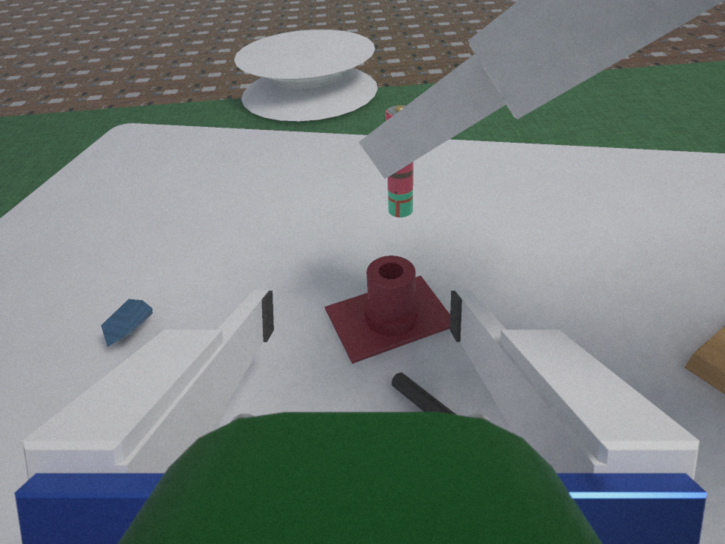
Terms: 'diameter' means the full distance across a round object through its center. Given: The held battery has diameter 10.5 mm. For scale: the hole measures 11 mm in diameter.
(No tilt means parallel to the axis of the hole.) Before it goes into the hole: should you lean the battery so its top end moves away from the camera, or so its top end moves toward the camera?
toward

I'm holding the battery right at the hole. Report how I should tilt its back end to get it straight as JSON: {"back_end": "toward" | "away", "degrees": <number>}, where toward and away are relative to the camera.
{"back_end": "toward", "degrees": 2}

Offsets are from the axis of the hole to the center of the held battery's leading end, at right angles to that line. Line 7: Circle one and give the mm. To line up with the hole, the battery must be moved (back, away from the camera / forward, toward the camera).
Forward, toward the camera, 10.6 mm

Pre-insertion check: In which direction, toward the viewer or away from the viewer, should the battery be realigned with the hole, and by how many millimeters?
Toward the viewer, 10.6 mm

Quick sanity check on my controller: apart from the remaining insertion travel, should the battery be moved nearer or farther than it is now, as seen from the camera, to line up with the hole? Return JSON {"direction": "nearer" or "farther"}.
{"direction": "nearer"}

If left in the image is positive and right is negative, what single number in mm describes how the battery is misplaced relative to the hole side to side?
-4.3 mm

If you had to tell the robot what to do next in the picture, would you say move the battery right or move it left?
I'd say move it left.

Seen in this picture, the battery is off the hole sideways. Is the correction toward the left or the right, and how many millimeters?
Toward the left, 4.3 mm
